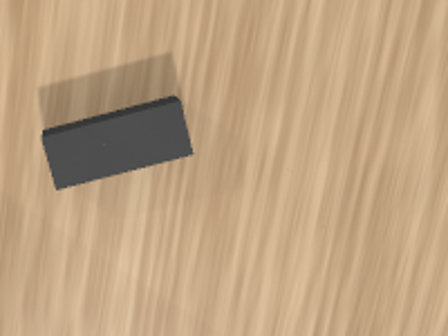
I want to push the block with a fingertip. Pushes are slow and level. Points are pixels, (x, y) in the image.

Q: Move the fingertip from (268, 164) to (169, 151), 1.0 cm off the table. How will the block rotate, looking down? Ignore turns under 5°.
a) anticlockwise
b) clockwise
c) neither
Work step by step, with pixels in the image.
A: In the image, it goes mostly left.
The center of mass is at (116, 141).
The push's line passes through the center of mass.
Pushing left, through the center of mass, slides it with almost no turn.
Answer: c
